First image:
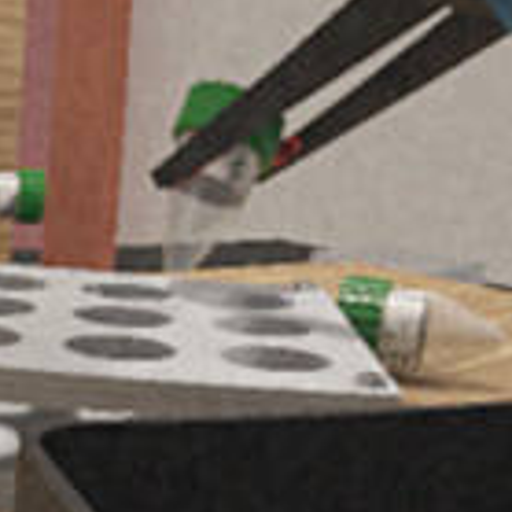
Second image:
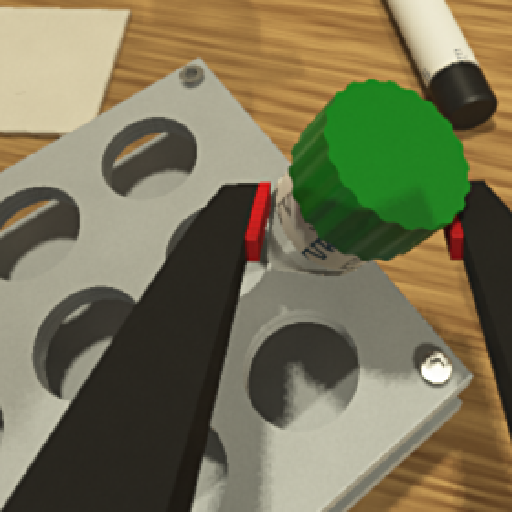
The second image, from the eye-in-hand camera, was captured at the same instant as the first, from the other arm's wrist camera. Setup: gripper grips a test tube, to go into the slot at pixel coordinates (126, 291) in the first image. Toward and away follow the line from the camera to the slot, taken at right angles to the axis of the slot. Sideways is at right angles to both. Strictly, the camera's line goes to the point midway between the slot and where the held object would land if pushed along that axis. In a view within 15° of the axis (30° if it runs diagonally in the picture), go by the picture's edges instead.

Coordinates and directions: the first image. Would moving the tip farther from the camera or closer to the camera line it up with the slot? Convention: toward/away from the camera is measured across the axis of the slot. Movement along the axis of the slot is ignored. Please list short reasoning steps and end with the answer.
The first image: tip at (173, 271), slot at (126, 291)
The second image: tip at (279, 257), slot at (218, 251)
Let g be the gap along the axis, d the offset away from the first image's camera, and s the offset to the right in the first image
s ≈ 12.1 mm
In the first image it looks 6.5 mm out along the axis: 0.98 g + 0.18 d = 6.5
In the second image it looks 12.0 mm across the axis (right is positive): 0.98 d + 0.2 s = 12.0
Solving: g = 4.8 mm, d = 9.8 mm
So: Closer
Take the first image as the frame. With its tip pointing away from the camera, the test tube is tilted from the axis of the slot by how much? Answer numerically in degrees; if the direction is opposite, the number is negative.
-25
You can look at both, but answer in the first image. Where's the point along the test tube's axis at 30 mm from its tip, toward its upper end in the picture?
(212, 173)
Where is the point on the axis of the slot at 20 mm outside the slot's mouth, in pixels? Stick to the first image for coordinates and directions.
(132, 216)
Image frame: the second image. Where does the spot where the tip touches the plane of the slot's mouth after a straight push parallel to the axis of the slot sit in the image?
(281, 266)
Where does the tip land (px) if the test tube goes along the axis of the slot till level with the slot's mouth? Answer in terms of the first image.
(171, 288)
